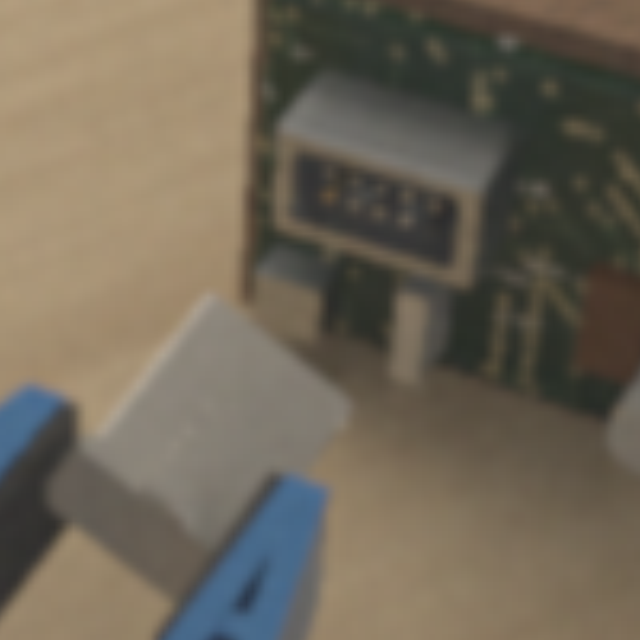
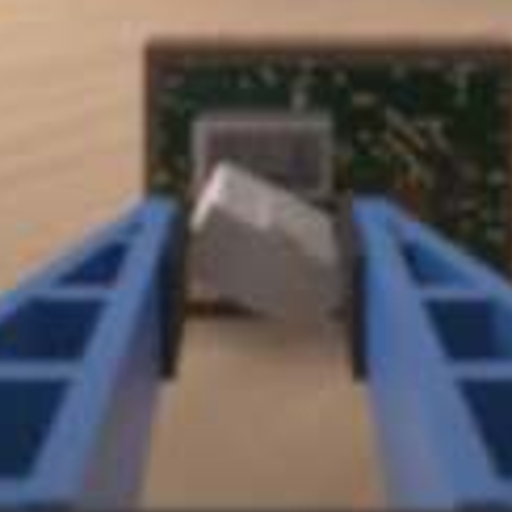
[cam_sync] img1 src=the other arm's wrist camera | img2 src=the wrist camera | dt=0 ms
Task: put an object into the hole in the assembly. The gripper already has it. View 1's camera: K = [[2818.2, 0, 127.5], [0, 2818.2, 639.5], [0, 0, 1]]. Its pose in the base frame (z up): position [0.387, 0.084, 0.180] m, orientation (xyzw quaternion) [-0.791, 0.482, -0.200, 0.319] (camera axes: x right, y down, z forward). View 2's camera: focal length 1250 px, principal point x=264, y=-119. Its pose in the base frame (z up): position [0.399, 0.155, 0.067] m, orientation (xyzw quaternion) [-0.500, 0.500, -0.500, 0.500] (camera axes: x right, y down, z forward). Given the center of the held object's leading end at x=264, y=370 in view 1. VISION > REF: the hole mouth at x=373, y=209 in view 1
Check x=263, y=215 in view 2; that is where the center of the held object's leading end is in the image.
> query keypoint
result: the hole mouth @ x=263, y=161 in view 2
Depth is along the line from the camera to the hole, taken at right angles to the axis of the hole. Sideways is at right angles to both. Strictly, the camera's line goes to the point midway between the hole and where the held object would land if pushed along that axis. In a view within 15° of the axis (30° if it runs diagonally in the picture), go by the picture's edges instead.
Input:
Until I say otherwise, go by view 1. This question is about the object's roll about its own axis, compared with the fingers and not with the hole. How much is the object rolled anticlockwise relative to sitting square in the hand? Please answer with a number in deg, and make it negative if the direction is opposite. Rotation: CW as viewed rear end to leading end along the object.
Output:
-27.4
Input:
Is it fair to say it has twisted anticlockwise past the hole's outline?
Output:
No
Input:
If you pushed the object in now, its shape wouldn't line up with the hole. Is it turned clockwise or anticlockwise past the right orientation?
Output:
It's turned clockwise past it.
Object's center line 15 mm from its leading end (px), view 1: x=185, y=477
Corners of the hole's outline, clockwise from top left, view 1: x=293, y=146, x=462, y=198, x=453, y=272, x=288, y=220
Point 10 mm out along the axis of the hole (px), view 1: x=327, y=272
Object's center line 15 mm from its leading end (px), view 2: x=263, y=251
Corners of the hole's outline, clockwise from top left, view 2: x=207, y=132, x=320, y=132, x=320, y=189, x=207, y=190
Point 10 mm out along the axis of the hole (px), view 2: x=263, y=177
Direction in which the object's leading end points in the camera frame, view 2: [0.00, 0.00, 1.00]
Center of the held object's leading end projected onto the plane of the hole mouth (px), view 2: x=263, y=173
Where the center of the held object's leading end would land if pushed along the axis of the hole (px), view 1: x=372, y=225
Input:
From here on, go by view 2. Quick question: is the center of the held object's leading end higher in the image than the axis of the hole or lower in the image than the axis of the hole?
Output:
Lower
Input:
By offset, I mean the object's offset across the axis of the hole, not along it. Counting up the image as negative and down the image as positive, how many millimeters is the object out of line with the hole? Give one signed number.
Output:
+1.7 mm
